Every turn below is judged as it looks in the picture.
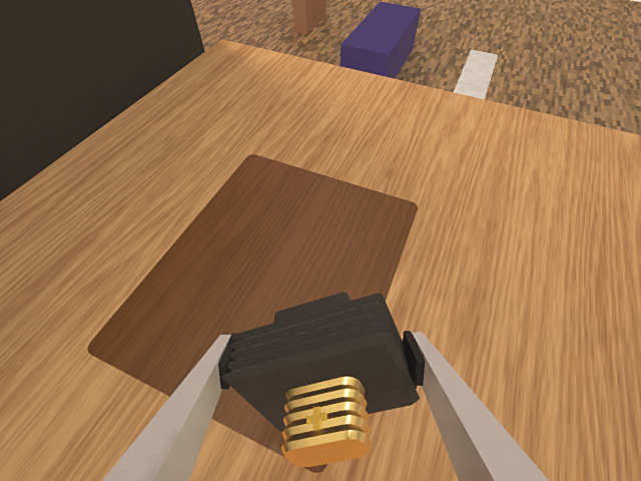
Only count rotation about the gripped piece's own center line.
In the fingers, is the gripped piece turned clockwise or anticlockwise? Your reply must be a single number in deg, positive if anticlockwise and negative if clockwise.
21.8
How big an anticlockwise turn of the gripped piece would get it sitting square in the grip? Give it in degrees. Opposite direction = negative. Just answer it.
-21.8
